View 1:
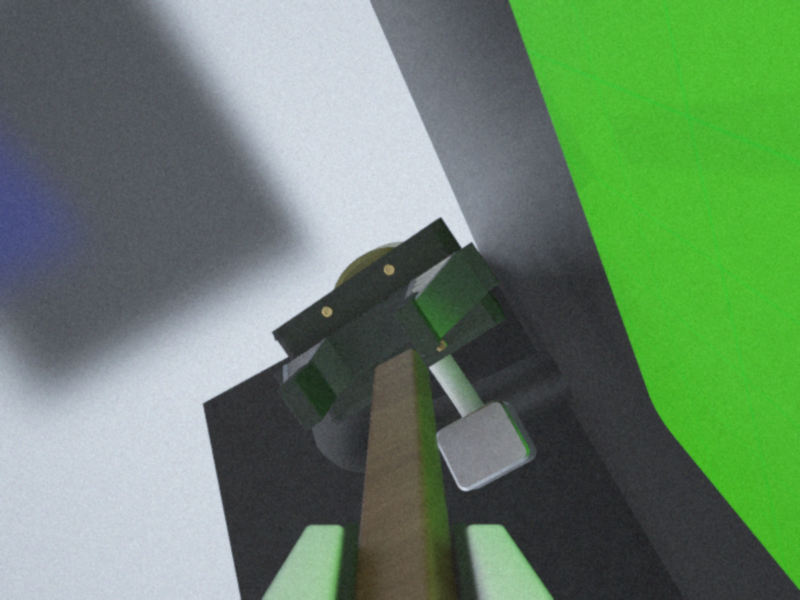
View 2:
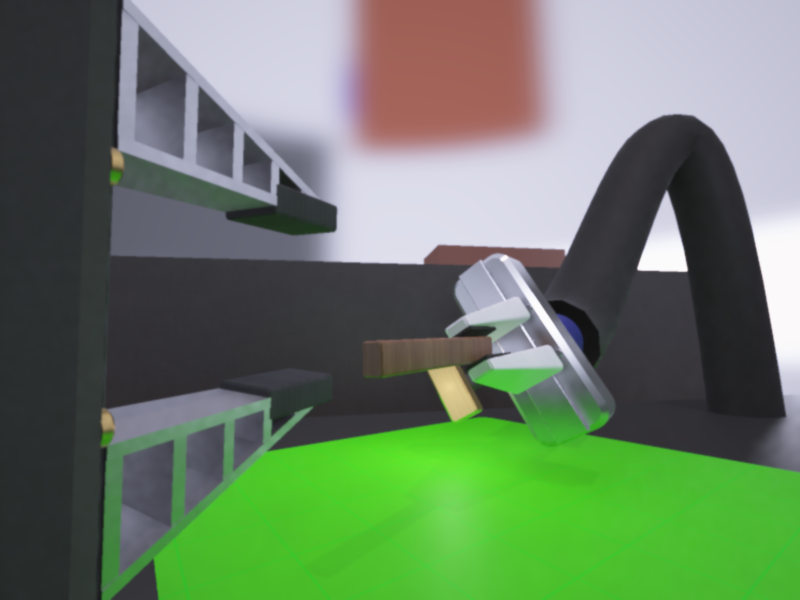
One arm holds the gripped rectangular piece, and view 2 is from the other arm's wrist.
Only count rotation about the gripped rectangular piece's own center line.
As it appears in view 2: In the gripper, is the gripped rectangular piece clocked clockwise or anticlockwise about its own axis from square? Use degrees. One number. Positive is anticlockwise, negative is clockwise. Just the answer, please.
-29
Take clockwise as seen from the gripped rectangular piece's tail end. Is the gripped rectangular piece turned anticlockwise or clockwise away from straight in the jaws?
Anticlockwise
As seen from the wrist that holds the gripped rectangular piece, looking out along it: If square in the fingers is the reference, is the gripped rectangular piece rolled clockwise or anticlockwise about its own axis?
Anticlockwise
